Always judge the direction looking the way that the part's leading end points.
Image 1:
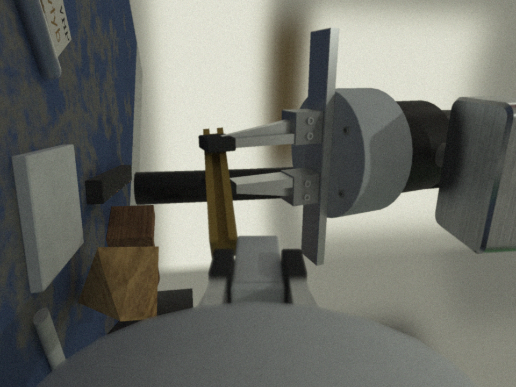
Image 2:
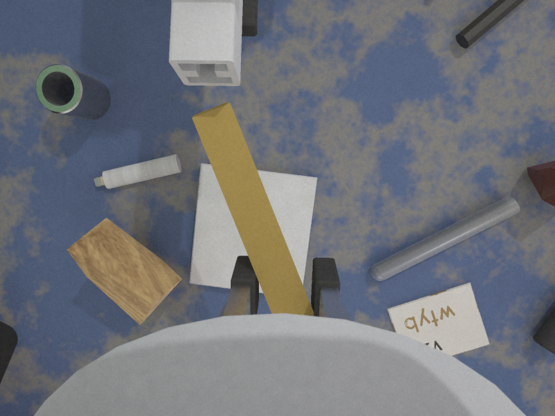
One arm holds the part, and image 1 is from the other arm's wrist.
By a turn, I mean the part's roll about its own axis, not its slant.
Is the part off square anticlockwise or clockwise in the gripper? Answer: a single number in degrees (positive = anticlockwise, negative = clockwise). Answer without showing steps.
-4
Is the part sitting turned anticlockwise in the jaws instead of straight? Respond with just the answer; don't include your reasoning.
no
